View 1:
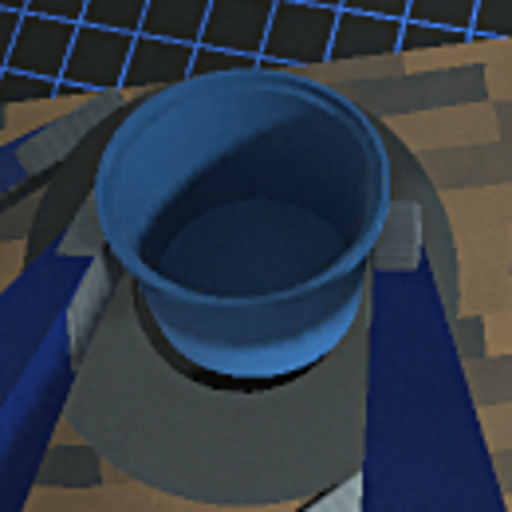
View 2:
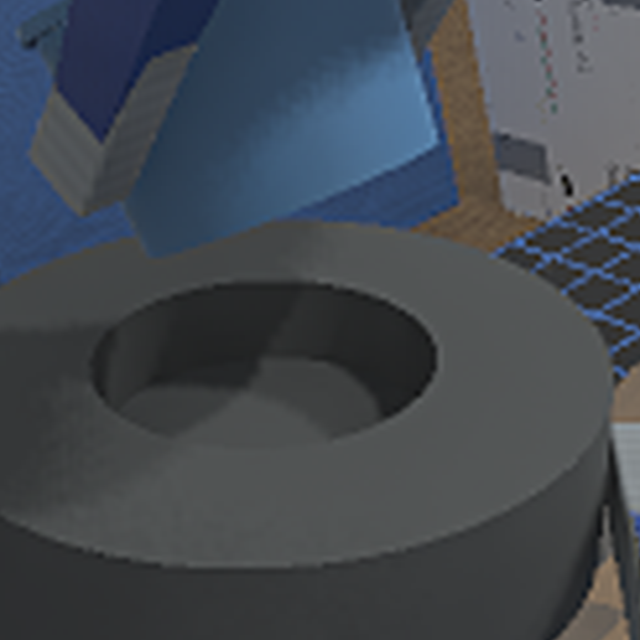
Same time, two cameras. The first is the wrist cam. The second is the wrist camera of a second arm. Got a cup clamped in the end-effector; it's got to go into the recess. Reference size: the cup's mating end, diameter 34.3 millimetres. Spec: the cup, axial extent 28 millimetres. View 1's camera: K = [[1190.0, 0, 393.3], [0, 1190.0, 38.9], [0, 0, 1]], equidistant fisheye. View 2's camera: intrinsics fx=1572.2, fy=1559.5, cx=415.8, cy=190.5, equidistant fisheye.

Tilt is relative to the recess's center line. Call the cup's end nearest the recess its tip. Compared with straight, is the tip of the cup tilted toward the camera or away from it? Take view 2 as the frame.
The tip is tilted 19° toward the camera.

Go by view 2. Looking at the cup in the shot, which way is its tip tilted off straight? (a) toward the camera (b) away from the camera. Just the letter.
a

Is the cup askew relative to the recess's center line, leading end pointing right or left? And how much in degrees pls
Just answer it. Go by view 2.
20° right

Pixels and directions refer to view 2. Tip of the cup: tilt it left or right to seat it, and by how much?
Left by 20°

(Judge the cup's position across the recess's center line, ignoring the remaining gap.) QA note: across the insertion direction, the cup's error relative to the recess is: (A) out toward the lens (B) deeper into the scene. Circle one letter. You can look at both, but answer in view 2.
B
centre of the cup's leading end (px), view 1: (255, 283)
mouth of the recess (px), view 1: (241, 281)
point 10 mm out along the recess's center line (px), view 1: (236, 276)
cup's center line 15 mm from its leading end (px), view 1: (248, 230)
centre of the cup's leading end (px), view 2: (293, 197)
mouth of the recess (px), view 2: (263, 356)
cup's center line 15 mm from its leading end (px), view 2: (241, 71)
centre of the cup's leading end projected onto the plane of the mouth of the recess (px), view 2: (297, 348)
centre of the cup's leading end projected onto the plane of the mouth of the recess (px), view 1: (263, 292)

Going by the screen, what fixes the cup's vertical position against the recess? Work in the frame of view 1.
Bring it higher

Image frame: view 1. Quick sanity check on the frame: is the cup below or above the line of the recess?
Below
